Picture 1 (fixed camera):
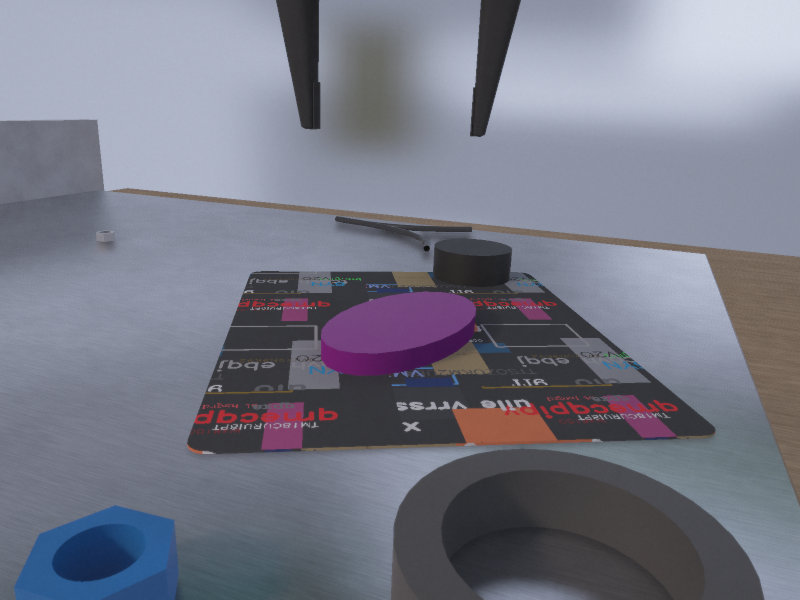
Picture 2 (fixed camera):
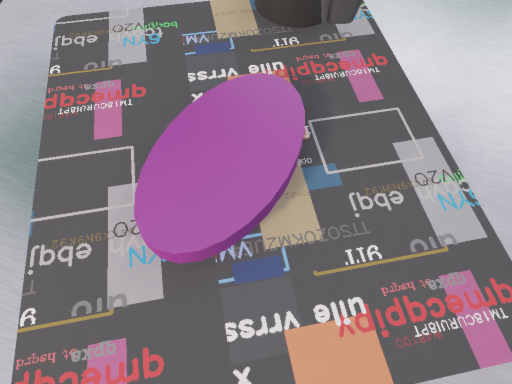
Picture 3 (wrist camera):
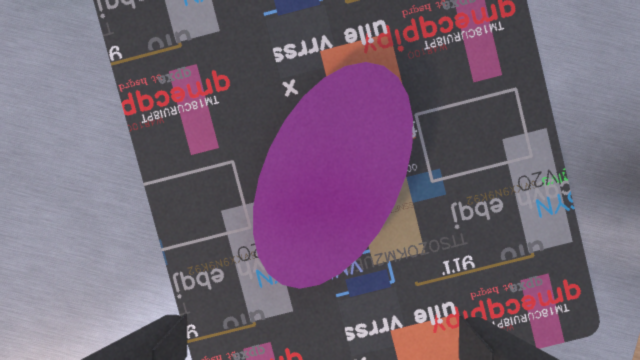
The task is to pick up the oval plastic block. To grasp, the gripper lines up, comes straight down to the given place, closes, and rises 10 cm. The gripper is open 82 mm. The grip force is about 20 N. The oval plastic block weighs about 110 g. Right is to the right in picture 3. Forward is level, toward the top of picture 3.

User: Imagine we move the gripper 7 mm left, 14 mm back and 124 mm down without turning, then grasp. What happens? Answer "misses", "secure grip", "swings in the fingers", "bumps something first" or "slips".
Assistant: slips

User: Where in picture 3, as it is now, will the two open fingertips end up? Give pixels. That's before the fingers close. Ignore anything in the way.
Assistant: (242, 272) and (379, 272)

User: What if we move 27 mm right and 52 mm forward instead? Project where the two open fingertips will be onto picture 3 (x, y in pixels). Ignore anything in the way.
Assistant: (274, 162) and (552, 164)

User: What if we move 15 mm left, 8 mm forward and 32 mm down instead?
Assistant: (175, 278) and (391, 280)

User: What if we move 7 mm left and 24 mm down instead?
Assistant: (188, 307) and (416, 308)

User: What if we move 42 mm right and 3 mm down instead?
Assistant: (326, 331) and (593, 333)

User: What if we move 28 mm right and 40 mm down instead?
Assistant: (289, 293) and (495, 294)

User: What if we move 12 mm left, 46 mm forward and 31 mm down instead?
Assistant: (179, 178) and (399, 179)

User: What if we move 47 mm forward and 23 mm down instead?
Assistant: (206, 175) and (439, 176)

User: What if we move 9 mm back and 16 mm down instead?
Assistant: (203, 342) and (443, 344)
